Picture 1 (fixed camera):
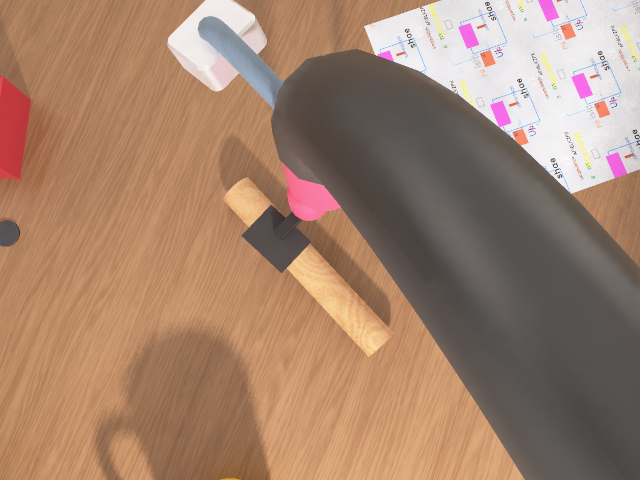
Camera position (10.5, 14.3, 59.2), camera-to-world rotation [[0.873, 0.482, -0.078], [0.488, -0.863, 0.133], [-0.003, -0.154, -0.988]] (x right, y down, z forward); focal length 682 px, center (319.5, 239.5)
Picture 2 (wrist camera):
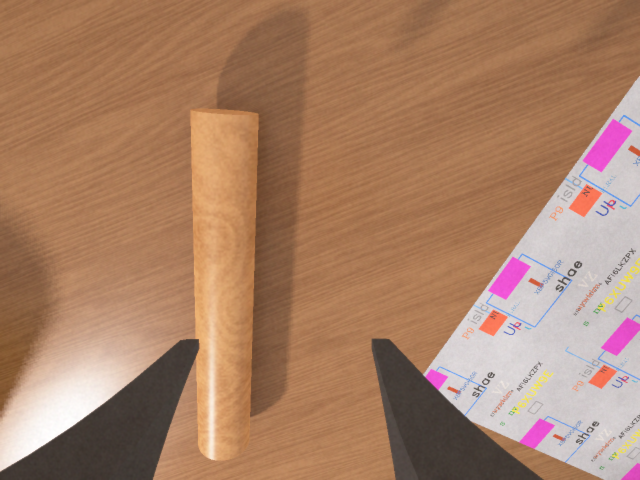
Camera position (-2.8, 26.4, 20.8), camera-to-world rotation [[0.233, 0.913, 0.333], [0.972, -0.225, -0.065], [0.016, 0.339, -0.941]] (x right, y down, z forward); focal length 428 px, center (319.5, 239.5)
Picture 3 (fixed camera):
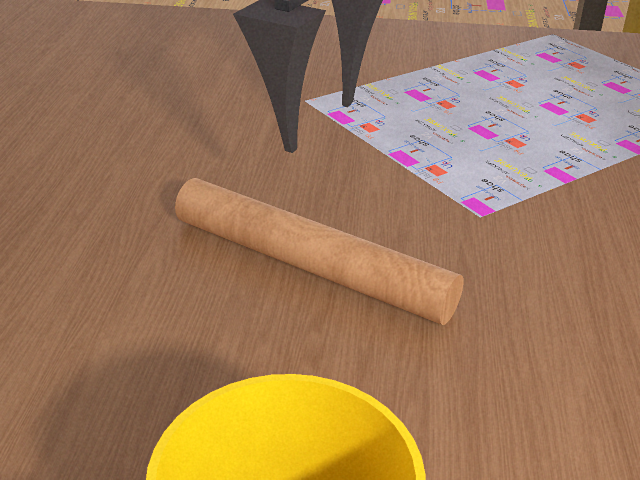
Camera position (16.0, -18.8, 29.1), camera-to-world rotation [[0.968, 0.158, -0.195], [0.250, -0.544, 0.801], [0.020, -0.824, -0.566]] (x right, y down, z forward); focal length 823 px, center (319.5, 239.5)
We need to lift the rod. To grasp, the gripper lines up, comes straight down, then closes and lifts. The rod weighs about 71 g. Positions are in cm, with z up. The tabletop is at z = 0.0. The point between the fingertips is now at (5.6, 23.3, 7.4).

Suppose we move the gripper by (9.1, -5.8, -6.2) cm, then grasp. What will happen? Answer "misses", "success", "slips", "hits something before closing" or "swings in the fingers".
success

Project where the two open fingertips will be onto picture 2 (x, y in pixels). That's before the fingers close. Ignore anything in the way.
(182, 433) and (290, 432)
